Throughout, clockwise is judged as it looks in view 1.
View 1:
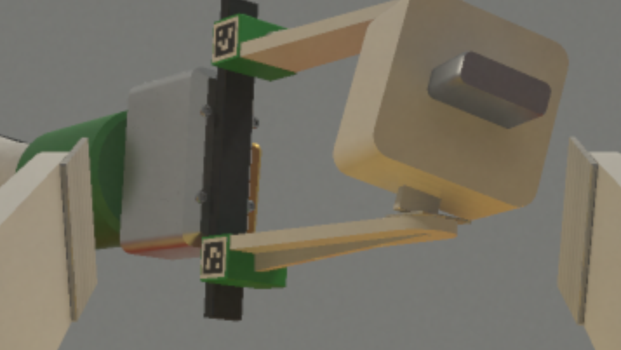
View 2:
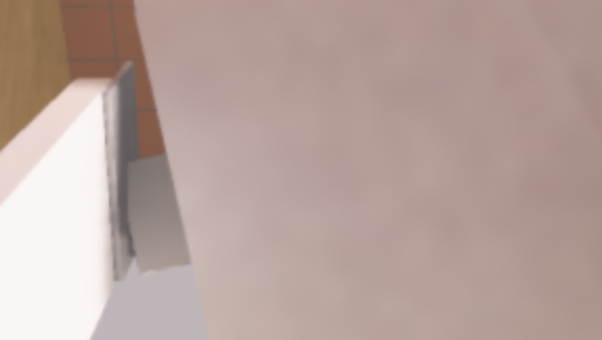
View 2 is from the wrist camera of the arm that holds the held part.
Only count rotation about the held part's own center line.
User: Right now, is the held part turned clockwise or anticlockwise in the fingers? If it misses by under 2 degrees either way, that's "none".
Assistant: clockwise
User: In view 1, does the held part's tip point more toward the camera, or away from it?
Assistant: toward
